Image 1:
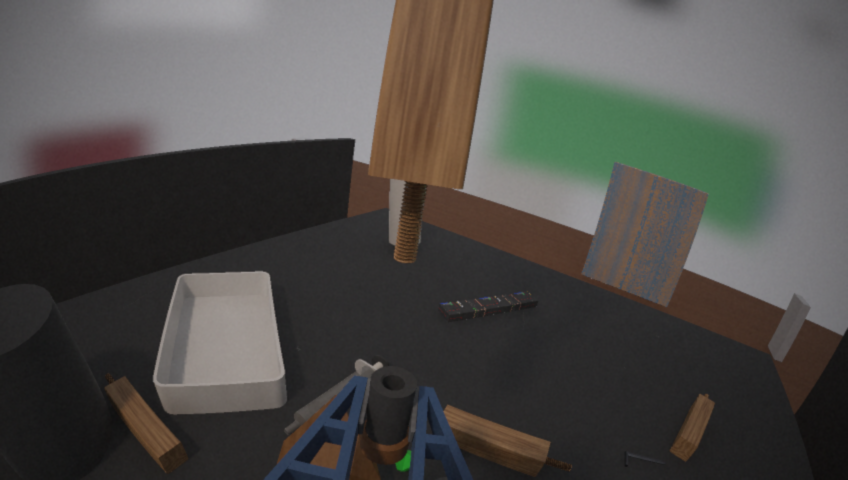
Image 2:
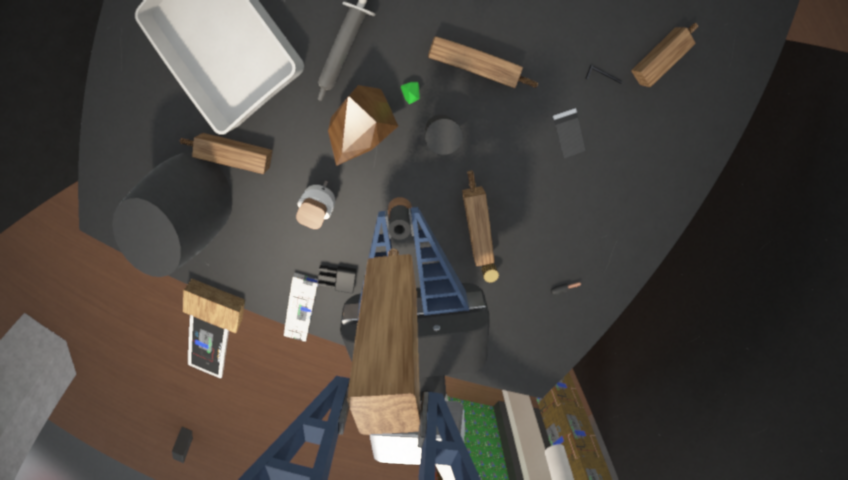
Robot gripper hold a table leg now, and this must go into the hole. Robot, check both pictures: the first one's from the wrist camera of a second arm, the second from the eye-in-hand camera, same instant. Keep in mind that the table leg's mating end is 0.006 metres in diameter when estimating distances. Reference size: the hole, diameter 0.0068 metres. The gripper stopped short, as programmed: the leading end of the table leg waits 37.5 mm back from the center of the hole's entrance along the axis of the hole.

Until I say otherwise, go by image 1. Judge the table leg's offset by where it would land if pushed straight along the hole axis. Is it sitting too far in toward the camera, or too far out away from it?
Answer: Too far out away from it
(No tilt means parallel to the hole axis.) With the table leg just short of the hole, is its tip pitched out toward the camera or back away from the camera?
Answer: Out toward the camera
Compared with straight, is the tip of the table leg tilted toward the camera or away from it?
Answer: The tip is tilted 2° toward the camera.
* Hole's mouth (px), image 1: [393, 381]
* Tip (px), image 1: [404, 259]
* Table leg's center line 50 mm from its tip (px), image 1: [435, 60]
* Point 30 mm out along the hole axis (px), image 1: [407, 296]
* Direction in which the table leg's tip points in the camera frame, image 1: [-0.15, 0.93, 0.32]
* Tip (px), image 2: [393, 253]
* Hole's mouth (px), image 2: [399, 229]
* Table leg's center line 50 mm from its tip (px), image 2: [390, 310]
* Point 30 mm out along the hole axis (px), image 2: [399, 254]
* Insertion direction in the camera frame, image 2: [-0.05, -0.48, 0.87]
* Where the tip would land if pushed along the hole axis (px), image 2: [395, 222]
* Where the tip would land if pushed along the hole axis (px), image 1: [389, 368]
